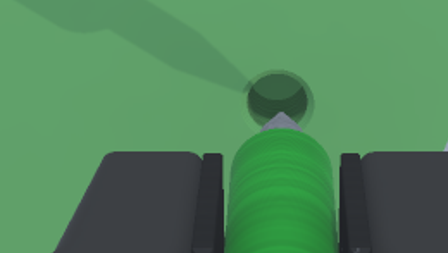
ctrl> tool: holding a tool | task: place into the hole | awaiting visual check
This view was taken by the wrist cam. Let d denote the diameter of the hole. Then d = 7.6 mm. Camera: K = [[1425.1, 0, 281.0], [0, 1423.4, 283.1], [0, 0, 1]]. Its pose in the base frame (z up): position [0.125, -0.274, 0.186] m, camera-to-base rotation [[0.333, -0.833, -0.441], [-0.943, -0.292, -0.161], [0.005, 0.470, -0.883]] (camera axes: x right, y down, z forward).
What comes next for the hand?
It's lined up and straight, so slide it straight in.
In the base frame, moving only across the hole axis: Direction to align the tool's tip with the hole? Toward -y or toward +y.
+y
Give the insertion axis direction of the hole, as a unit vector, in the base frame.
[0.00, 0.00, -1.00]
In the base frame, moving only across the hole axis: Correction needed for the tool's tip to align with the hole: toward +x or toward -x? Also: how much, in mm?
0 mm
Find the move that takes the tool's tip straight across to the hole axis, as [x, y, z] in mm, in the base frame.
[0.3, 0.7, 0.0]
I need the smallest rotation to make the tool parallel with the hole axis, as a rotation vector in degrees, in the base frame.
[0, 0, 0]
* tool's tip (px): [281, 115]
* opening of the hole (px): [277, 104]
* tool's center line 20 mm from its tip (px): [281, 180]
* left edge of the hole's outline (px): [246, 105]
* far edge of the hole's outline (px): [277, 133]
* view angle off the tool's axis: 21°
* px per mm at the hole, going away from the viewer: 7.6
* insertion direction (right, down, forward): [-0.01, -0.47, 0.88]
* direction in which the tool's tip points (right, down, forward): [0.00, -0.47, 0.88]
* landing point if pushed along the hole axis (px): [281, 108]
